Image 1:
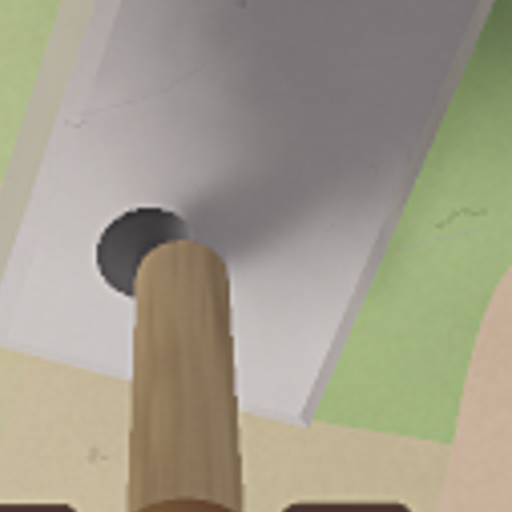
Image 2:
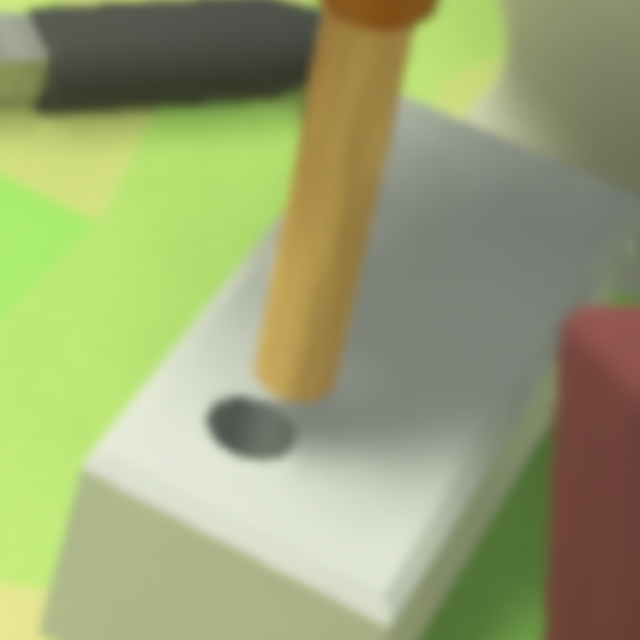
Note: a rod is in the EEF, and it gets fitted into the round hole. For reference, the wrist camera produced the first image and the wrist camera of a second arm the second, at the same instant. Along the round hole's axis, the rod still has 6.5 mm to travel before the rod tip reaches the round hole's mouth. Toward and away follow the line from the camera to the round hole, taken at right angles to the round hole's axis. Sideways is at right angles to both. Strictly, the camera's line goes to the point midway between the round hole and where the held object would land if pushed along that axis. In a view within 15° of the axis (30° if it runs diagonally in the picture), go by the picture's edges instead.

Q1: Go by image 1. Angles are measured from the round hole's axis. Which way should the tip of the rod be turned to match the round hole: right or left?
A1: Left
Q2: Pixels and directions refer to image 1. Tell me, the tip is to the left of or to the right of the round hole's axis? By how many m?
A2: 0.0021 m right
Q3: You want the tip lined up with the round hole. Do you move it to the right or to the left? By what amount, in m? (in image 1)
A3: 0.0021 m left
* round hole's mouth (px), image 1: x=147, y=253
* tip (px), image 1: x=182, y=282
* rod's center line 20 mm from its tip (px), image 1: x=184, y=415
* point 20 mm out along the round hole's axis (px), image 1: x=167, y=376
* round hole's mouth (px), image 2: x=250, y=428
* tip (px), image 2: x=294, y=373
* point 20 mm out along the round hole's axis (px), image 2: x=307, y=248
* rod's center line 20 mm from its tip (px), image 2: x=335, y=181
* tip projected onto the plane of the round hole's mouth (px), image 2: x=276, y=430
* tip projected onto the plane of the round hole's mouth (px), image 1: x=174, y=246
